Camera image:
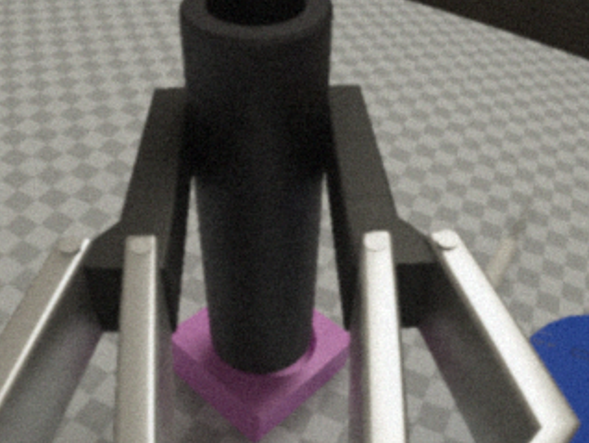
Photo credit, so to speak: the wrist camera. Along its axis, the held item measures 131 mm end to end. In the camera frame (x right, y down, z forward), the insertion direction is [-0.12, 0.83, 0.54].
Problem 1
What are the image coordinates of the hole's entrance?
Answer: (265, 335)

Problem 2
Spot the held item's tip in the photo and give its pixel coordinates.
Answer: (261, 331)

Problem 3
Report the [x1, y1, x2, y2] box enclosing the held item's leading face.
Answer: [210, 292, 311, 374]

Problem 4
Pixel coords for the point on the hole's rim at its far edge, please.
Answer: (273, 297)

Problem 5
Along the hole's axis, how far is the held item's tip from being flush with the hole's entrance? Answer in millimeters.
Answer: 10.8 mm

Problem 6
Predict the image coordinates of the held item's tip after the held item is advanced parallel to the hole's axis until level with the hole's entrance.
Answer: (257, 348)

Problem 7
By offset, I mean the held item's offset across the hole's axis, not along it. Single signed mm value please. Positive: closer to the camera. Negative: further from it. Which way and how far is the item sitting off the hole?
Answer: 7.3

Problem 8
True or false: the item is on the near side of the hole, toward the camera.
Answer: True

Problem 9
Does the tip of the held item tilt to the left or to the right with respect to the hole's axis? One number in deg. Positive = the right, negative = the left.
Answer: 7.1

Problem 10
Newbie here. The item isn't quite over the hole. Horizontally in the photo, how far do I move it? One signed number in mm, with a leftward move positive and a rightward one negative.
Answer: -1.9 mm

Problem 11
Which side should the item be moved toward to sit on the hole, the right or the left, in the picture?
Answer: right

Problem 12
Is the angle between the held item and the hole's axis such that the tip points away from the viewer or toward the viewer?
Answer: Away

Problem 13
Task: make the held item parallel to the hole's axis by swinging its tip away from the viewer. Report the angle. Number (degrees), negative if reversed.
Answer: -3.8
